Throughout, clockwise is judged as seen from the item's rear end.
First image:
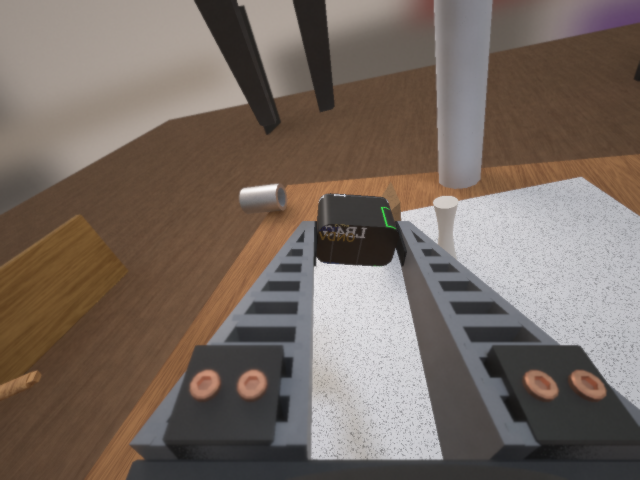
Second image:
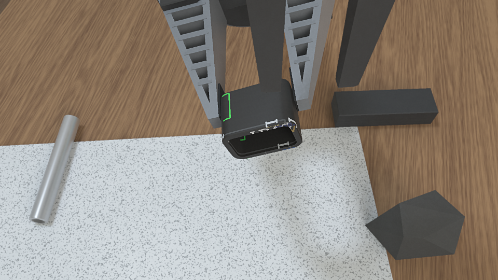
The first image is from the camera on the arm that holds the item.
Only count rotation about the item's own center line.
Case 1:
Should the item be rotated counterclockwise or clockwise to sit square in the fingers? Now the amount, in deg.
Counterclockwise, 4.4°
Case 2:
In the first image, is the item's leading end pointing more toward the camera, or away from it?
Away
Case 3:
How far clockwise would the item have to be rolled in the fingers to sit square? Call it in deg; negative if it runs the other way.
-4.4
